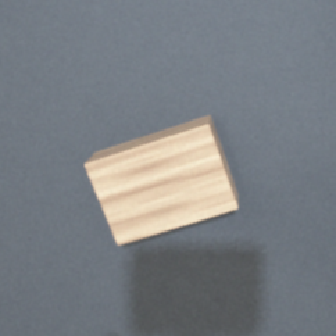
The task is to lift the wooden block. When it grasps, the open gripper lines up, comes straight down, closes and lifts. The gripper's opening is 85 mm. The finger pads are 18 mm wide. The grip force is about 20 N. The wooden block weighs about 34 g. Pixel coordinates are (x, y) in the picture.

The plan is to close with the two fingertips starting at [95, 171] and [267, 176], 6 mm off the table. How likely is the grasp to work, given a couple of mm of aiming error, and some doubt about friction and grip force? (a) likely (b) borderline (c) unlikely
b
